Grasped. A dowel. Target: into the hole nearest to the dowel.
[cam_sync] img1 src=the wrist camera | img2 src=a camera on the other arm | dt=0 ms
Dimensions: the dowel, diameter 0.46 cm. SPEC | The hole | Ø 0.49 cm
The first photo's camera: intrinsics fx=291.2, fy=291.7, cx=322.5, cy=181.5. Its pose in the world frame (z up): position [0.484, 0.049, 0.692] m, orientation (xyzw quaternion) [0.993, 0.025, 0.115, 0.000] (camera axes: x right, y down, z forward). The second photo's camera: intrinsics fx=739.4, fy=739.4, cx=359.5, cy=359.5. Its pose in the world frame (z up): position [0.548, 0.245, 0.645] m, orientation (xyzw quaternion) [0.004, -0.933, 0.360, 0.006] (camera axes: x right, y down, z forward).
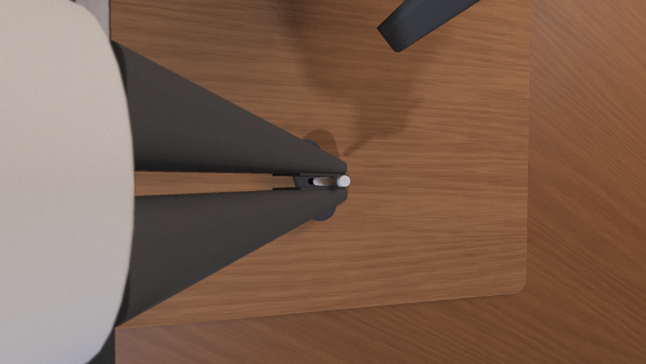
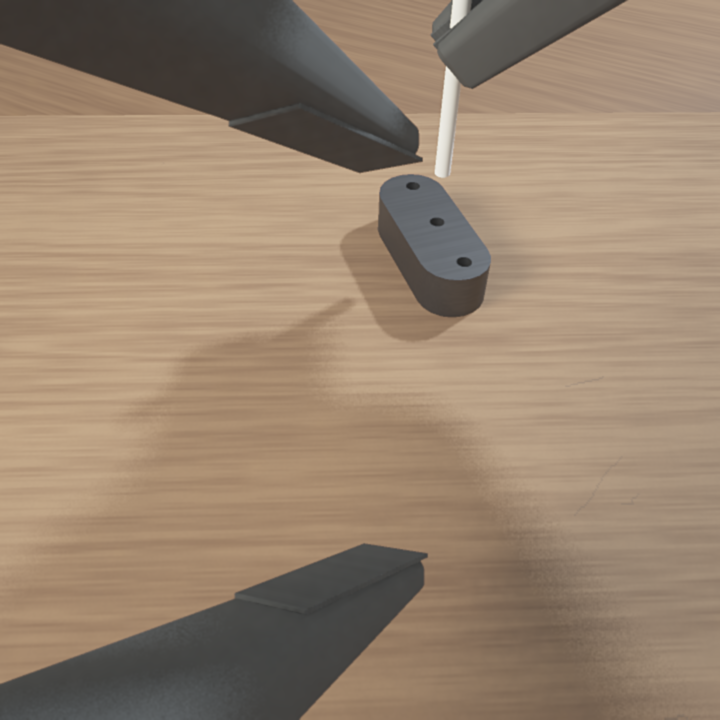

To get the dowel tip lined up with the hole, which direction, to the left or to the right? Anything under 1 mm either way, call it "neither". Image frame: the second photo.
neither
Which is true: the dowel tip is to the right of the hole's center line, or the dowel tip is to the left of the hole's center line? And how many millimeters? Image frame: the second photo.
0.0 mm
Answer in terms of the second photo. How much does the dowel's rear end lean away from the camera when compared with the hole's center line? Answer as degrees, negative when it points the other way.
0
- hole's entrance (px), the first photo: (311, 181)
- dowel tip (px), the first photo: (317, 181)
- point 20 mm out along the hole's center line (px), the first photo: (317, 181)
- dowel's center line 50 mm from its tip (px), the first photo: (340, 181)
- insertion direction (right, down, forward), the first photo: [-0.23, -0.01, 0.97]
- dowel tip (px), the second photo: (442, 173)
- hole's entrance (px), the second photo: (437, 221)
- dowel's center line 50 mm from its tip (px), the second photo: (461, 5)
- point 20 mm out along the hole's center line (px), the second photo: (443, 168)
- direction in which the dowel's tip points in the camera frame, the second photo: [-0.02, 0.67, 0.74]
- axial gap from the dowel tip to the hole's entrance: 18.4 mm
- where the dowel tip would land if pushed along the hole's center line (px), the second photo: (437, 221)
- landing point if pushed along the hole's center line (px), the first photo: (311, 181)
